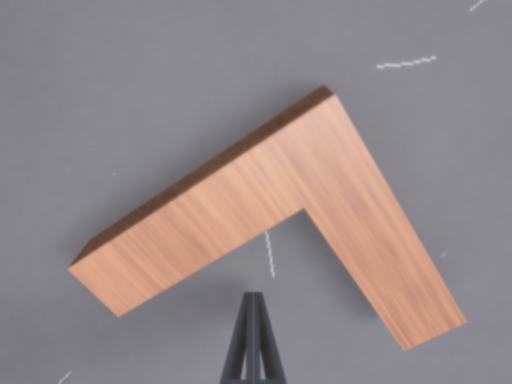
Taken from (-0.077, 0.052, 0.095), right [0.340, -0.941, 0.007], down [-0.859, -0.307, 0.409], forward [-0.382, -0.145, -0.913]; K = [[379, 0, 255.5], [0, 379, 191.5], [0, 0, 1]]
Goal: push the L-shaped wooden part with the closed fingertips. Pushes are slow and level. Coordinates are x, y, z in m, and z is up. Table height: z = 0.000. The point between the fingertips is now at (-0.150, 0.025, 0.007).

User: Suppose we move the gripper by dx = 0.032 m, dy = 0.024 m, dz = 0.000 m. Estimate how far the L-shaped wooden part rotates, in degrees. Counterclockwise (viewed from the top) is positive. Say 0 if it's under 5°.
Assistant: -25

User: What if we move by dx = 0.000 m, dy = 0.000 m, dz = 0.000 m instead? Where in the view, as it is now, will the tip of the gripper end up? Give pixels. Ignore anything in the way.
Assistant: (253, 311)
